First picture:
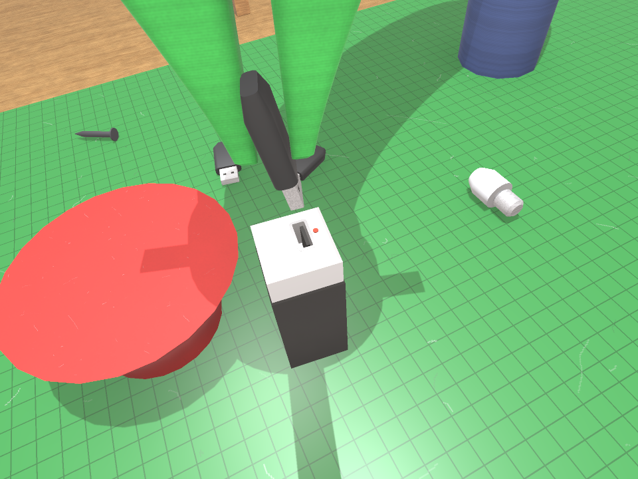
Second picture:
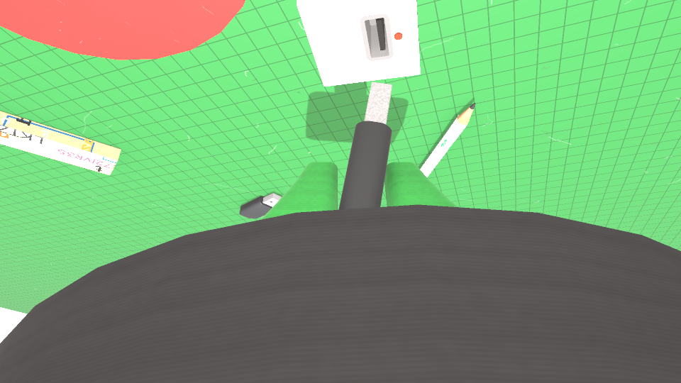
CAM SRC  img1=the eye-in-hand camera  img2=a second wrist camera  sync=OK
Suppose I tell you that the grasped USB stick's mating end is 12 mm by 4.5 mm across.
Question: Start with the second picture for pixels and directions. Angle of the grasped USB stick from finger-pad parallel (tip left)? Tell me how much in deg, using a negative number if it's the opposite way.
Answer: -10

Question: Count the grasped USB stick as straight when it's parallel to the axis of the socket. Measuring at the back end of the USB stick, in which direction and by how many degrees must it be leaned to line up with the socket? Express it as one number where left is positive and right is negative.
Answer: -10°

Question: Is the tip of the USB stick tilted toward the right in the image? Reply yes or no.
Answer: yes

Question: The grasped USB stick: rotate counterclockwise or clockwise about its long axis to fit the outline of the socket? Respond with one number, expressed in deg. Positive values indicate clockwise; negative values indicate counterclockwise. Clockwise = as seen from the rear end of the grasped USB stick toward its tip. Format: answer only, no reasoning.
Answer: -11

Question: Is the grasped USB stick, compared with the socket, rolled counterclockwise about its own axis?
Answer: no

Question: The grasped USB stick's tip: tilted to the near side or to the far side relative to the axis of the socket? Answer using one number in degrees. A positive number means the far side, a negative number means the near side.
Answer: -1
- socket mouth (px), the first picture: (302, 234)
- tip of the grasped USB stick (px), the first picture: (296, 196)
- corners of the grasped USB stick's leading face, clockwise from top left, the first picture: (288, 184), (301, 181), (304, 207), (290, 211)
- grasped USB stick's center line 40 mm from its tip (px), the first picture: (252, 91)
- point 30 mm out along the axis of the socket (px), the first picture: (292, 172)
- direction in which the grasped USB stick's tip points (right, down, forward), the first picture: [0.23, 0.57, 0.78]
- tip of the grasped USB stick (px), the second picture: (380, 100)
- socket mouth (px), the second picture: (377, 38)
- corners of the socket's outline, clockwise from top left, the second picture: (364, 20), (384, 17), (389, 55), (371, 57)
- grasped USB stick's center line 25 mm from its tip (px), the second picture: (362, 198)
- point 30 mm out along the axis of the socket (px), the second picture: (381, 137)
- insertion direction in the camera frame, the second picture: [0.01, -0.87, 0.49]
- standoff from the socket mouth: 19.6 mm
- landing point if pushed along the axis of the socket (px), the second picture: (377, 38)
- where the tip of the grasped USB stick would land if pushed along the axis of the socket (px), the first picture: (302, 234)
